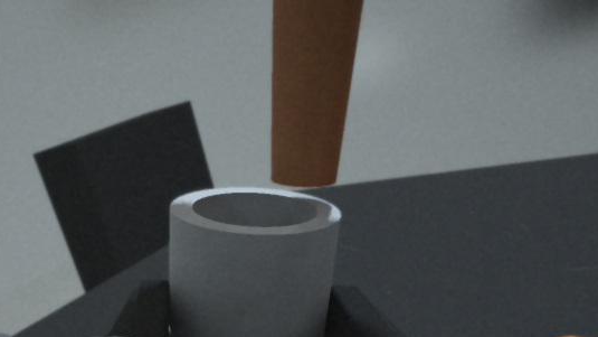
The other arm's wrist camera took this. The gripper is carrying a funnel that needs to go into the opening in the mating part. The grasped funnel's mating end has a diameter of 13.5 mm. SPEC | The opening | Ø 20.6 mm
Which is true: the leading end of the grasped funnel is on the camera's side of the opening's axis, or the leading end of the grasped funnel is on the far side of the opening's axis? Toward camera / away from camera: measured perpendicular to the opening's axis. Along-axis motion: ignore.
far side
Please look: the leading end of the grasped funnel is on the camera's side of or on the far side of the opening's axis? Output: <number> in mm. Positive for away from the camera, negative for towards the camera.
5.1
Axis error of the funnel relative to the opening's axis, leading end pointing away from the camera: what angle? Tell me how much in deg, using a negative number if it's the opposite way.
-1
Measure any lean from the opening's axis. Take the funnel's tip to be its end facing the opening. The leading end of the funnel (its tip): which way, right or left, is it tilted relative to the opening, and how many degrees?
Right, 2°
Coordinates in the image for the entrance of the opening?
(254, 208)
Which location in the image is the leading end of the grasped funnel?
(303, 180)
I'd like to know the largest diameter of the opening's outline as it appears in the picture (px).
126
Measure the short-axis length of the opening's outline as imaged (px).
34
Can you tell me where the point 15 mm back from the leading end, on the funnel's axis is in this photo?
(310, 84)
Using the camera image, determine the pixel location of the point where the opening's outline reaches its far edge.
(257, 192)
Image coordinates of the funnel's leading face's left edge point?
(270, 179)
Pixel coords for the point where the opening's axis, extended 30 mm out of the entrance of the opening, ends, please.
(269, 2)
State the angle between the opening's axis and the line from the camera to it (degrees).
75
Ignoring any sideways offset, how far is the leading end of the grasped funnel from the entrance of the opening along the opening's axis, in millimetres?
3.8 mm
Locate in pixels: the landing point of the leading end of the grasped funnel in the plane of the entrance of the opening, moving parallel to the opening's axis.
(300, 202)
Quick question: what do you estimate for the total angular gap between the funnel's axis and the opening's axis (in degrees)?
2
